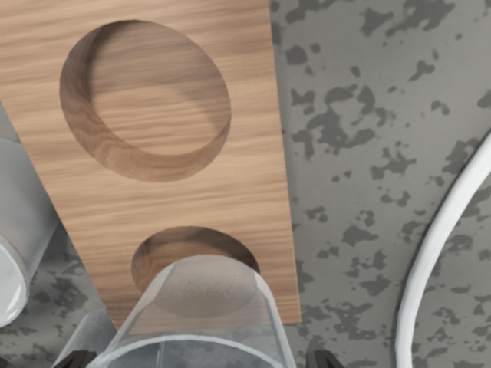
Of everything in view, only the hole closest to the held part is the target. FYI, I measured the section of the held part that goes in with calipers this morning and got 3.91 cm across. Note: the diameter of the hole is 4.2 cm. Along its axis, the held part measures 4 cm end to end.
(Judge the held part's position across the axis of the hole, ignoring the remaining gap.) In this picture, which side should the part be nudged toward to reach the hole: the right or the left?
It should be nudged toward the left.
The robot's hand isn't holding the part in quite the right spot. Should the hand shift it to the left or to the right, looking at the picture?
It should shift it to the left.
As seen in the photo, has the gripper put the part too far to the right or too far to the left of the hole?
It has put it too far to the right.
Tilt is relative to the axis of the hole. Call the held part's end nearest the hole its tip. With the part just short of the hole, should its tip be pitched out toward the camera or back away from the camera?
Out toward the camera
